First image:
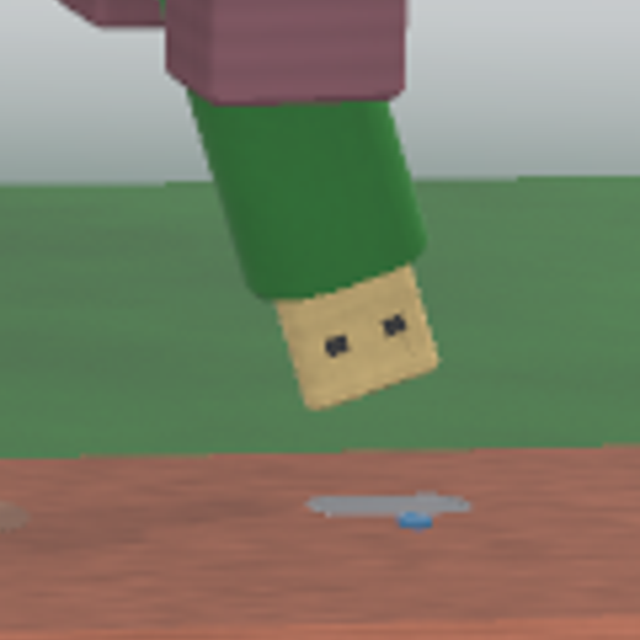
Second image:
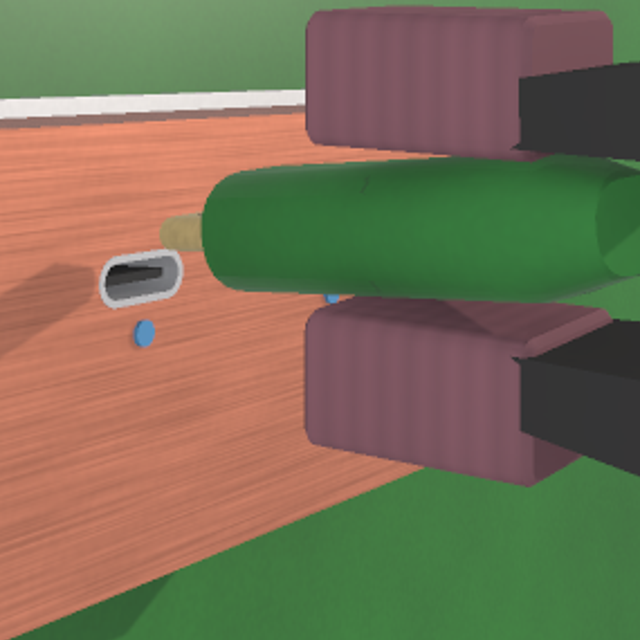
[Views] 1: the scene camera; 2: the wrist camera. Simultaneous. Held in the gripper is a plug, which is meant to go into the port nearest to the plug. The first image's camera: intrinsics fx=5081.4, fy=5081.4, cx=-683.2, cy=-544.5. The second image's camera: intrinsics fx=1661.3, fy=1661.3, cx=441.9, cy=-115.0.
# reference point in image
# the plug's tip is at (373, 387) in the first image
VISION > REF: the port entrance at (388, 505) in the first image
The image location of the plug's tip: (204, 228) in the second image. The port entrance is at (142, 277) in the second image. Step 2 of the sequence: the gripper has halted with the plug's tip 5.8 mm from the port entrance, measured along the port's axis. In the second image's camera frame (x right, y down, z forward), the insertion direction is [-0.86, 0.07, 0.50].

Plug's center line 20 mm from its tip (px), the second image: (373, 226)

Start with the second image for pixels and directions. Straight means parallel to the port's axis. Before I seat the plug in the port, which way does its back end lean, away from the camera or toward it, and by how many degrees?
Toward the camera, by 18 degrees.

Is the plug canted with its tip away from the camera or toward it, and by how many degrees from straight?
Tip away from the camera, 18°

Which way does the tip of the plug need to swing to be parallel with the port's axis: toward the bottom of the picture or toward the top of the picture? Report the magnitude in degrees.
1 degree up
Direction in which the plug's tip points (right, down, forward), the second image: [-0.67, 0.15, 0.73]
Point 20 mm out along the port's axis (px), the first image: (398, 157)
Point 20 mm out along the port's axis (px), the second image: (360, 290)

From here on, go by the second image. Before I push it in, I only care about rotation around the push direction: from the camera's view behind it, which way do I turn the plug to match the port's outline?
Clockwise

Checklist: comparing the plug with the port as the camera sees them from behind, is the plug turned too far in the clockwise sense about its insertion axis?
No
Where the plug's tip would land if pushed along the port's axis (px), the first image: (370, 487)
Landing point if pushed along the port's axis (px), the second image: (144, 225)
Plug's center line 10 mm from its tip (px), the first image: (324, 222)
